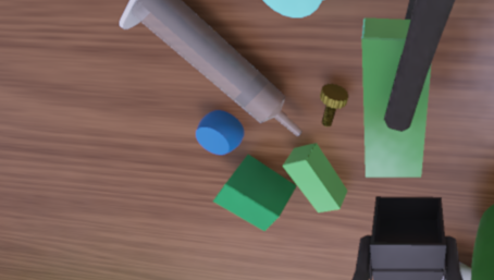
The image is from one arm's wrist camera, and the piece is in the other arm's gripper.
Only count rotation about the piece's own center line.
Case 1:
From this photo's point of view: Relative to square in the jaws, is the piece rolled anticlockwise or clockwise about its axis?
anticlockwise

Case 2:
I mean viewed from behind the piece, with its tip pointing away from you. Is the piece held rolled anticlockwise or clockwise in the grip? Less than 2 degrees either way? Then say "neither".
anticlockwise

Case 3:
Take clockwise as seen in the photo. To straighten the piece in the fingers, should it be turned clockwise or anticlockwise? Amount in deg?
clockwise, 4 degrees

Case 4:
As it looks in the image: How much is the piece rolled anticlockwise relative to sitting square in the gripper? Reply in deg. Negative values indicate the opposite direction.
4
